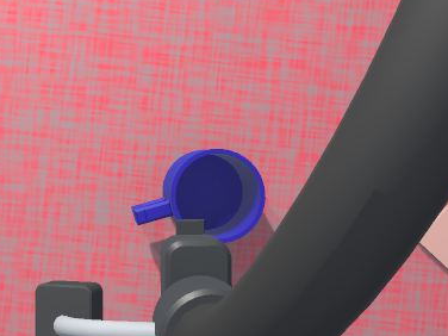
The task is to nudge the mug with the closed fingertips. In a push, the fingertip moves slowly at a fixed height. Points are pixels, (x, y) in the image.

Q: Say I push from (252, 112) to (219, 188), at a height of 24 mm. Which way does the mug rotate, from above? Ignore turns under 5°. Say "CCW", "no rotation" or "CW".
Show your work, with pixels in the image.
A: In the image, it goes mostly down.
The center of mass is at (202, 195).
The push's line passes right of the center of mass.
Pushing down, right of the center of mass, turns it clockwise.
Answer: CW
